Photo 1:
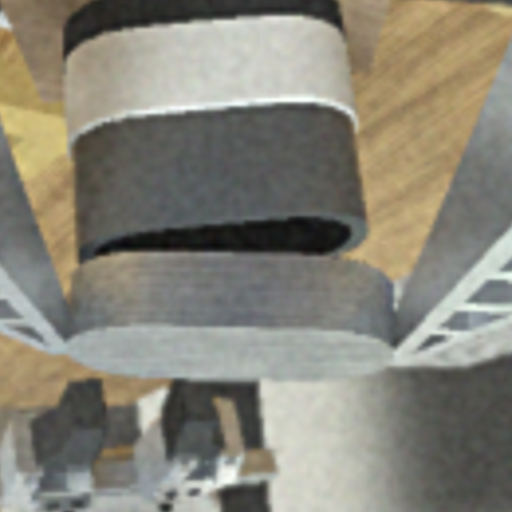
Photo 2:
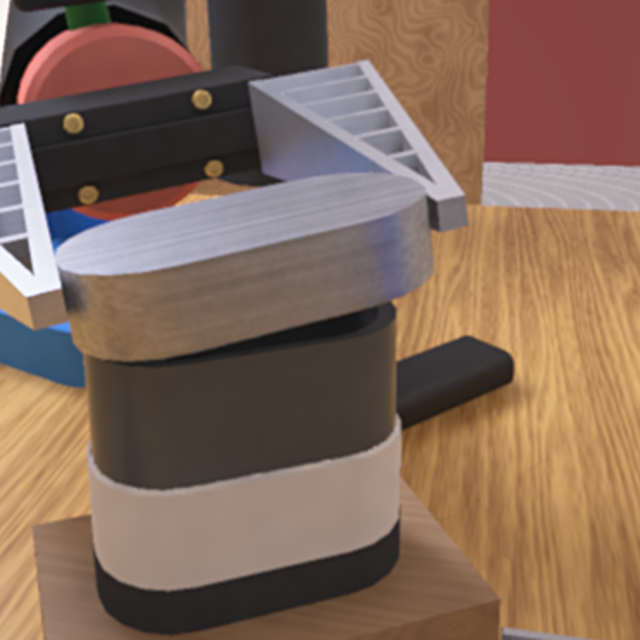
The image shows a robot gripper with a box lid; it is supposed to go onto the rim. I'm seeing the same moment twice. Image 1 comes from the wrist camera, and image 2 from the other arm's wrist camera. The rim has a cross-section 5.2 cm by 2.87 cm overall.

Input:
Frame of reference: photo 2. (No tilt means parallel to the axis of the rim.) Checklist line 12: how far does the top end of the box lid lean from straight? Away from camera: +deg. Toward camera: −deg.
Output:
1.8°
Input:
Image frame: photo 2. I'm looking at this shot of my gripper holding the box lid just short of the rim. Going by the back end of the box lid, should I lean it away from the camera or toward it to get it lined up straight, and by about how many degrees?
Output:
Toward the camera, 1.8°
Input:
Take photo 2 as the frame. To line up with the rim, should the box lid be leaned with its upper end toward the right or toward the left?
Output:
Its upper end should be leaned toward the right.
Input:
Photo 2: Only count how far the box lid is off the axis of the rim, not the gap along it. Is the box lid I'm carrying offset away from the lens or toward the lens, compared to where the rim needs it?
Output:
It's offset toward the lens.
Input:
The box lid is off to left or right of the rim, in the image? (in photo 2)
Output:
Right
